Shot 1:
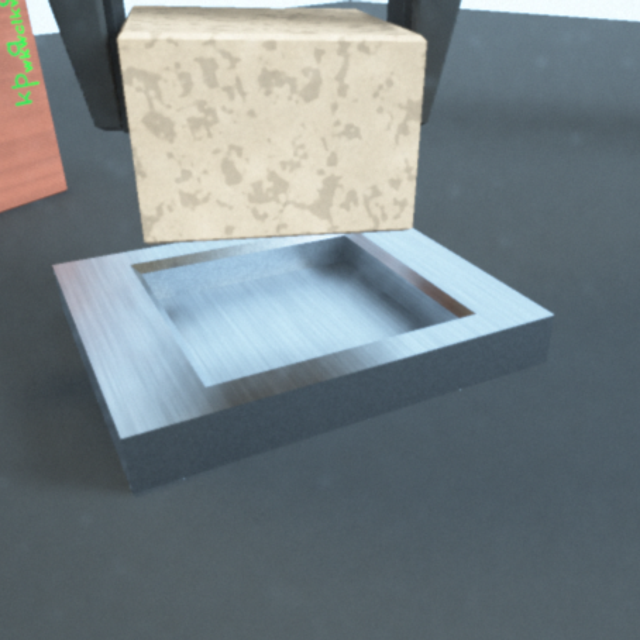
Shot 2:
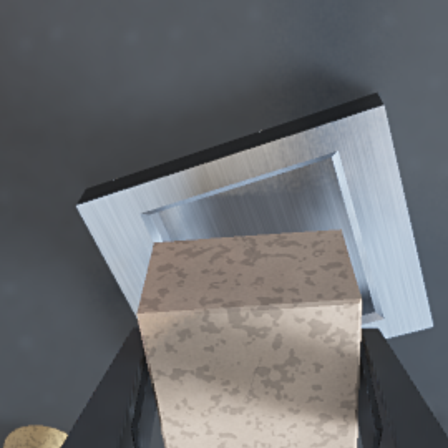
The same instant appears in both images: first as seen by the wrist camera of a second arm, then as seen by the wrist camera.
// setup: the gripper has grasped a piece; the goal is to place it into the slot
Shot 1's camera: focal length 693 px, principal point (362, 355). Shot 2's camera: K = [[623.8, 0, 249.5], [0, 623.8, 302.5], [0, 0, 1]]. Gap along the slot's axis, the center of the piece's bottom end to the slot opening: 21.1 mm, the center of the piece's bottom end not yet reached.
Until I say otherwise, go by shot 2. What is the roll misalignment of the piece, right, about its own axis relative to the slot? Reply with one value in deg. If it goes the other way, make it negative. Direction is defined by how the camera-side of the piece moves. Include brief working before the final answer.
Across its leading end, its midline runs from (170, 316) to (337, 305)
Matched to the slot, that would run from (176, 333) to (334, 287)
So it's rolled about 15° right
So: +15
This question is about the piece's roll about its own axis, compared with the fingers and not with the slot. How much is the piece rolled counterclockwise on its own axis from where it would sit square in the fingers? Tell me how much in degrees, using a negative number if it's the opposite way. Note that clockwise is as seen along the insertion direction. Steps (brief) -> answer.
Across its leading end, its midline runs from (170, 316) to (337, 305)
Square in the fingers, that would run from (169, 311) to (337, 310)
So it's rolled about 4° counterclockwise
So: +4
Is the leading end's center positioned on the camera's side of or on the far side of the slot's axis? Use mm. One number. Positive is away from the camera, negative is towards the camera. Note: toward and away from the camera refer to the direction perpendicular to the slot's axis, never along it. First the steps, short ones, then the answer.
Shot 2: leading end at (253, 311), slot at (268, 269)
Shot 1: leading end at (267, 196), slot at (292, 287)
Let g be the gap along the axis, d the offset away from shot 2's camera, and s the offset to the right in shot 2
s ≈ -4.1 mm
In shot 2 it looks 11.3 mm out along the axis: 0.52 g + 0.86 d + 0.02 s = 11.3
In shot 1 it looks 18.6 mm out along the axis: 0.9 g - 0.43 d + 0.03 s = 18.6
Solving: g = 21.0 mm, d = 0.5 mm
So: +0.5
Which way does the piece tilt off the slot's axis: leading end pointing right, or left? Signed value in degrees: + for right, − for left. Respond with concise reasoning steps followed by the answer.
Leading end at (253, 311)
30 mm back along its center line: (256, 385)
If it were straight, that would be at (252, 386)
The difference has a component of 3.7 px right
At about 4.35 px/mm, that's 3.7 / 4.35 = 0.9 mm
Its rear end leans asin(0.9 / 30) = 2° that way, so its leading end points left
So: -2
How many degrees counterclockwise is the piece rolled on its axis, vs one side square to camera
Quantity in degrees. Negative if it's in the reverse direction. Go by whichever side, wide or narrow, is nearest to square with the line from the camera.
+2
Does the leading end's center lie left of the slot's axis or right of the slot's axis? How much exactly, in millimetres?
Left, 4.1 mm
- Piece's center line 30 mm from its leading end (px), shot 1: (262, 33)
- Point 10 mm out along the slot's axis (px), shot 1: (290, 245)
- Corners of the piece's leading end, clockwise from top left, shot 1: (153, 168), (351, 162), (406, 230), (149, 244)
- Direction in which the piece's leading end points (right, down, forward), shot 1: [-0.04, 0.86, 0.51]
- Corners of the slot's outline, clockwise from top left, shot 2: (149, 217), (332, 160), (376, 315), (215, 357)
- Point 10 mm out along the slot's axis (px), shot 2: (268, 287)
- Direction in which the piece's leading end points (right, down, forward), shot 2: [-0.01, -0.56, 0.83]
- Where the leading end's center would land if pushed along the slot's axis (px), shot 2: (254, 270)
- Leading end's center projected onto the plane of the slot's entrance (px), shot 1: (273, 290)
